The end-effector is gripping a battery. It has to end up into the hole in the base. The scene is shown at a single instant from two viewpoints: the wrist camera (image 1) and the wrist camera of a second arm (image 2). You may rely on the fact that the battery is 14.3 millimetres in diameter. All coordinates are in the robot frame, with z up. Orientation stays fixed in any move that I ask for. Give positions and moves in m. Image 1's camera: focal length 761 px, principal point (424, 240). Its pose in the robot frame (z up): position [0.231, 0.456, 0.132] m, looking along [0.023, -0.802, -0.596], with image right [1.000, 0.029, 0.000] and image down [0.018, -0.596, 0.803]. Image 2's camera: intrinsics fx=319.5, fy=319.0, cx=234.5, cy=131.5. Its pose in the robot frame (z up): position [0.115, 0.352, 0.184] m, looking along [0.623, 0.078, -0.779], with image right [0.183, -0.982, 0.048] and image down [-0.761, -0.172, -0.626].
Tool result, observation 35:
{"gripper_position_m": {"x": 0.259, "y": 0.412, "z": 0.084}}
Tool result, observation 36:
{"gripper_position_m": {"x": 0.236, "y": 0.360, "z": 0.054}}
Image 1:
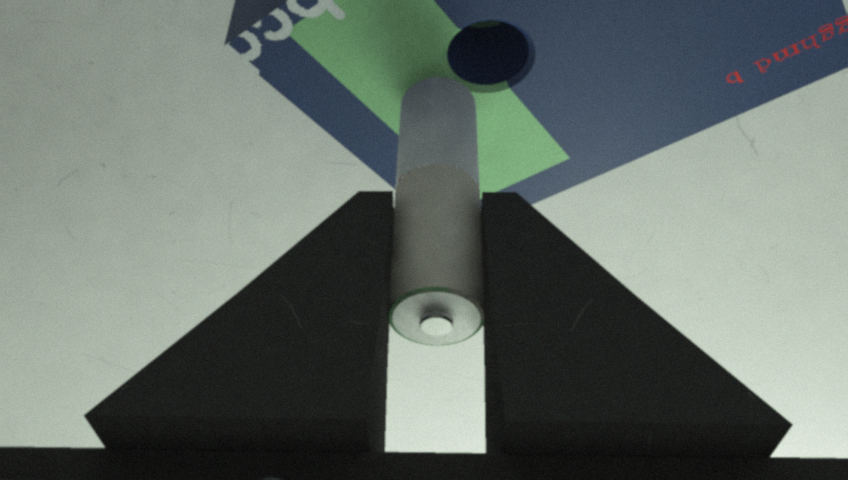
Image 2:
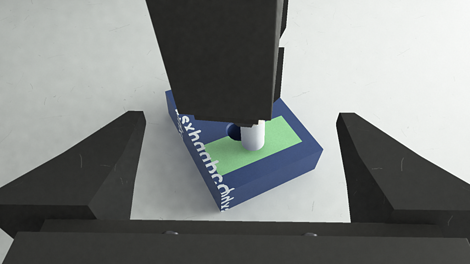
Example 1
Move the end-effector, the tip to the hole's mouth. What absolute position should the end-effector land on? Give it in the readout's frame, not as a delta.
{"x": 0.245, "y": 0.370, "z": 0.052}
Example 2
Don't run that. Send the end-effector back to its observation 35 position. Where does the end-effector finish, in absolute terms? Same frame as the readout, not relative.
{"x": 0.259, "y": 0.412, "z": 0.084}
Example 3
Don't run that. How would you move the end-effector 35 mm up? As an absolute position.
{"x": 0.236, "y": 0.360, "z": 0.089}
